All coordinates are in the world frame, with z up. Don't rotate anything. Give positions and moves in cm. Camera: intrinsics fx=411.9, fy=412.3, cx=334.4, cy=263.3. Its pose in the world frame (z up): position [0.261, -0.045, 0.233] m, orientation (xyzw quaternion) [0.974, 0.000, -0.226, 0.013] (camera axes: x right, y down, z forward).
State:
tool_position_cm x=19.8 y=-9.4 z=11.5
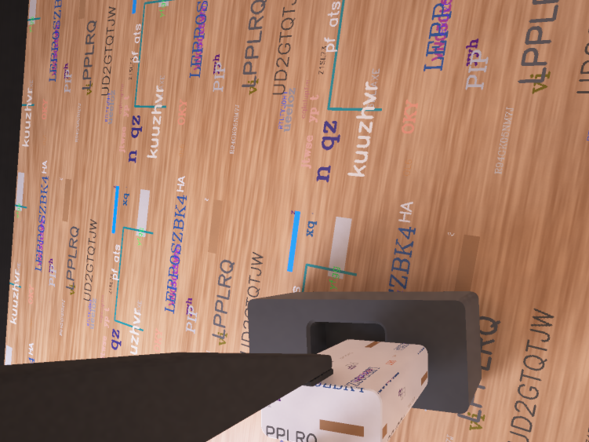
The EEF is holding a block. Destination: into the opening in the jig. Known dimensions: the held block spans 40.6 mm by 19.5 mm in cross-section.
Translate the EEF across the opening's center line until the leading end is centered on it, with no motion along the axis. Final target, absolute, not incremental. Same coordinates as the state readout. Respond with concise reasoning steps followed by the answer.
Now at x=19.8 y=-9.4 z=11.5
Move by x=-2.3 y=0.5 z=0.0
x: 19.8 - 2.3 = 17.5
y: -9.4 + 0.5 = -8.9
z: 11.5 + 0.0 = 11.5
Final answer: x=17.5 y=-8.9 z=11.5
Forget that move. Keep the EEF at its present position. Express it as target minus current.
x=0.0 y=0.0 z=0.0
